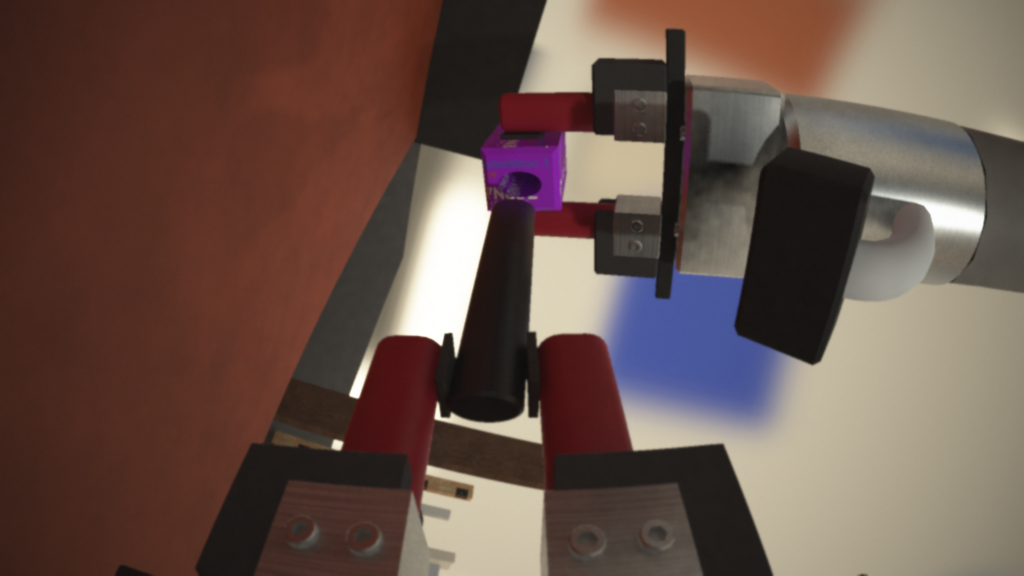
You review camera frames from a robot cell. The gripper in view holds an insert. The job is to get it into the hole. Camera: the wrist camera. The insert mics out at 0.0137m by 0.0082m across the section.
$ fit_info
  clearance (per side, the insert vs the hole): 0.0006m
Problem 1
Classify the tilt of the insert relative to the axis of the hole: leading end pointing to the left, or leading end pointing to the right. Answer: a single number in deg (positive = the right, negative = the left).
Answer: -5.0

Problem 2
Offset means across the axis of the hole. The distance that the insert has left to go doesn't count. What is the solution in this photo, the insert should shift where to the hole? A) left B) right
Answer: A

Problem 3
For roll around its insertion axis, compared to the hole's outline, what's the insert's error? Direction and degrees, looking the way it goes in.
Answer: Clockwise 3.5°

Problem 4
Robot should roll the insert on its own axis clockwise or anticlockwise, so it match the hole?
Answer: anticlockwise

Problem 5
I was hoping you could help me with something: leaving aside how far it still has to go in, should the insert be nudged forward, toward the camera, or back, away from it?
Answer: forward

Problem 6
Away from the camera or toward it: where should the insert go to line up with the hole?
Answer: Toward it

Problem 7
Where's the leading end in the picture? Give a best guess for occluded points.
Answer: (513, 210)

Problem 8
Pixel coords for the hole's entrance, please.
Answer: (519, 184)

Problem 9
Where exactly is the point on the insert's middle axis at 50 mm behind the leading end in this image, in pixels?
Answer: (499, 303)

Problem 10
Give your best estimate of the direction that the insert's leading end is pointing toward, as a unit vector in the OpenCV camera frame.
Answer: [0.06, -0.55, 0.83]

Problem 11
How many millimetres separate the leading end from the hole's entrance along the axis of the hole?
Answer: 16 mm

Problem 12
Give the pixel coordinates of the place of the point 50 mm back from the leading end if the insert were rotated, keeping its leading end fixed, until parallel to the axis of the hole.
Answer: (480, 299)

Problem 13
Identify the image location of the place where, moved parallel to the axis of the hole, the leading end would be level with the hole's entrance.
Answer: (520, 192)

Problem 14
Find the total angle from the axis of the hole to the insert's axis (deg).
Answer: 5.1°
